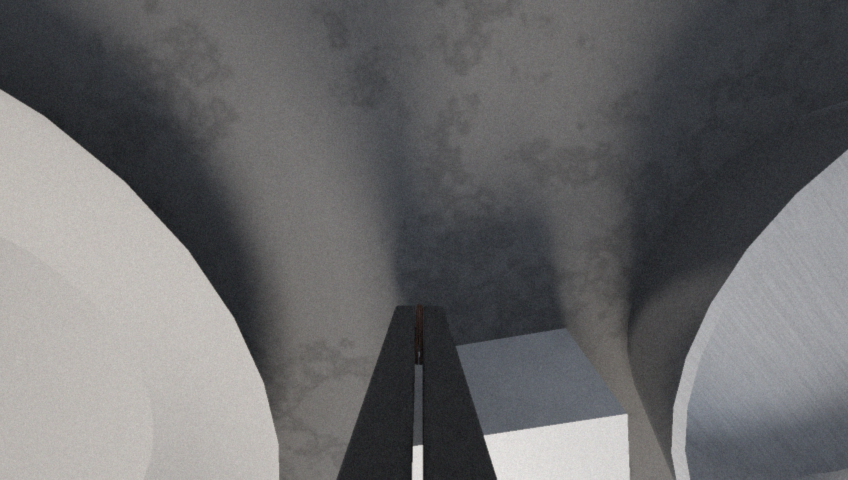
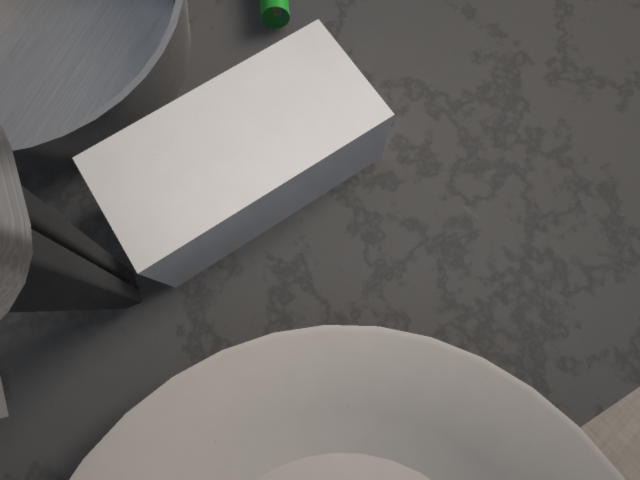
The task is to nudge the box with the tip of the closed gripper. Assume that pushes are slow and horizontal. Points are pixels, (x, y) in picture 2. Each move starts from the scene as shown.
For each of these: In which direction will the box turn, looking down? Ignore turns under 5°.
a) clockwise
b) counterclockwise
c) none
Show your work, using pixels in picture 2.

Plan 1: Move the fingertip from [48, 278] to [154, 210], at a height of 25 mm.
Center of mass: [244, 157]
The line of the push goes through the center of mass.
That leaves almost no lever to turn it.
Answer: c

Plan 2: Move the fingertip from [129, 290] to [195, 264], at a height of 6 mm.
Center of mass: [244, 157]
Looking along the push, its line passes 35 mm right of the center of mass.
Pushing on the right turns it counterclockwise.
Answer: b
